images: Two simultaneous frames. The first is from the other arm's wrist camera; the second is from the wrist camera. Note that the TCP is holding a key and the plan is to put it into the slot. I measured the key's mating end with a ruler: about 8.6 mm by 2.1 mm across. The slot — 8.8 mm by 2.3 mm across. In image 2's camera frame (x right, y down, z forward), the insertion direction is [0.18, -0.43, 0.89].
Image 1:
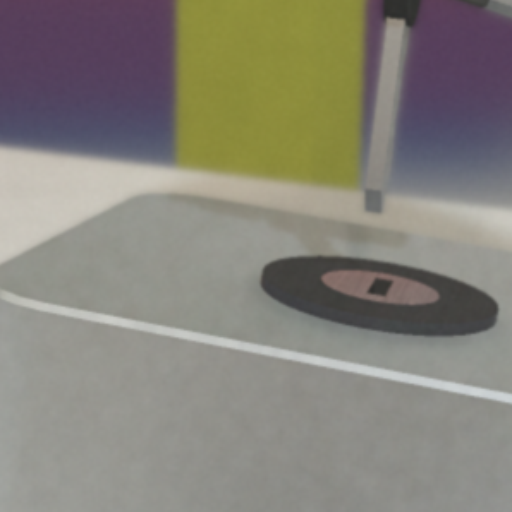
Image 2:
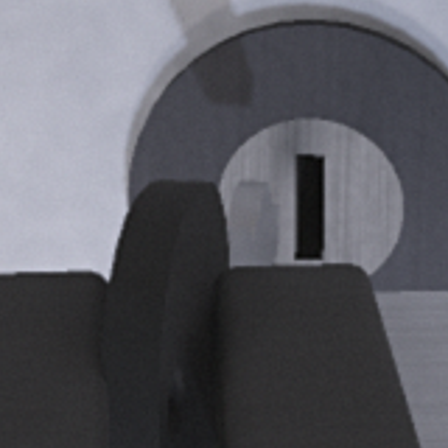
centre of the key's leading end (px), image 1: x=373, y=212
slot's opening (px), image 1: x=380, y=287
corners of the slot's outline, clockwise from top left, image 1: x=375, y=277, x=393, y=281, x=385, y=297, x=366, y=293
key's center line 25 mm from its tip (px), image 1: x=400, y=8
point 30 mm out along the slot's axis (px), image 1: x=420, y=43
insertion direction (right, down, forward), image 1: [-0.15, 0.97, 0.21]
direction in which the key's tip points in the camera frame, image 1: [-0.13, 0.99, 0.09]
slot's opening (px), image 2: x=309, y=208
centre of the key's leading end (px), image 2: x=264, y=222
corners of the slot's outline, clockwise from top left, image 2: x=295, y=153, x=325, y=154, x=324, y=260, x=294, y=259
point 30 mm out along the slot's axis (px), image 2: x=262, y=372
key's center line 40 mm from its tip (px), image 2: x=144, y=407
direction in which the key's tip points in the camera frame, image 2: [0.22, -0.32, 0.92]
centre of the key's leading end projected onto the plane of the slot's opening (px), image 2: x=278, y=182
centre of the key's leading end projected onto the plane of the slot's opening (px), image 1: x=362, y=280

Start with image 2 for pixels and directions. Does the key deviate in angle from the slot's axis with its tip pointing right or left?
right

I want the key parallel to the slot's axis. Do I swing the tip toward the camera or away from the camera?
toward

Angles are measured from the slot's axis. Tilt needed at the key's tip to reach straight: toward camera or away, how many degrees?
Toward, 6°

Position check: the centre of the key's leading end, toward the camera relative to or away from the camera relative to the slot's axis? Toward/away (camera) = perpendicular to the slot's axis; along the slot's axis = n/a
toward

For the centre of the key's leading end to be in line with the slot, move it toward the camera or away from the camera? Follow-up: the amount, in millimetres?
away, 1 mm

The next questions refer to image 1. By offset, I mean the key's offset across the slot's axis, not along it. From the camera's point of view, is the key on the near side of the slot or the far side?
The far side.
